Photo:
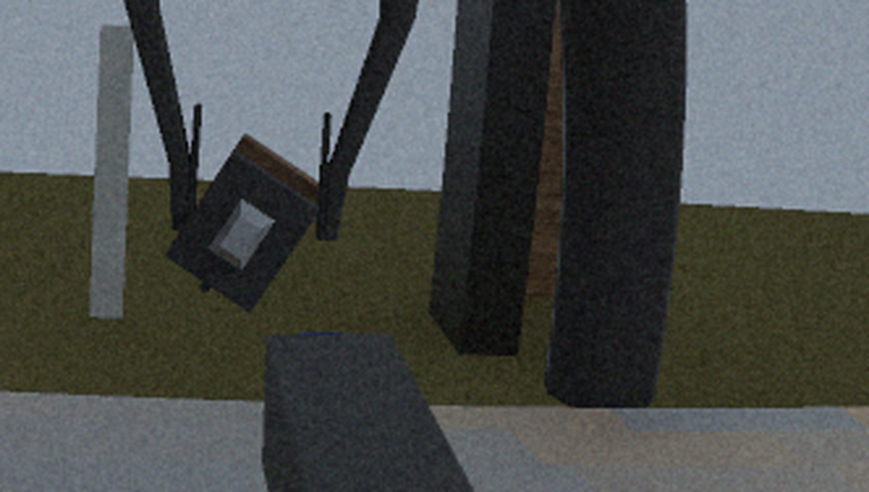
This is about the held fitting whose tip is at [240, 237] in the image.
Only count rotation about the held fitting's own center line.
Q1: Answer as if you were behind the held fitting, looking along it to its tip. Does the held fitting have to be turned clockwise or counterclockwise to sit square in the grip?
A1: clockwise

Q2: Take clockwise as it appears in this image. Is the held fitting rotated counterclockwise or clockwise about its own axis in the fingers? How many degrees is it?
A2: clockwise, 29.8°

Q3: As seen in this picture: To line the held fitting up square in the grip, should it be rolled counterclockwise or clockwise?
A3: counterclockwise

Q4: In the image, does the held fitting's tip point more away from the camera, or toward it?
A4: toward

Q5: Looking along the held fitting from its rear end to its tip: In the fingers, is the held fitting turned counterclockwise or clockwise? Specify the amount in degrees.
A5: counterclockwise, 29.8°
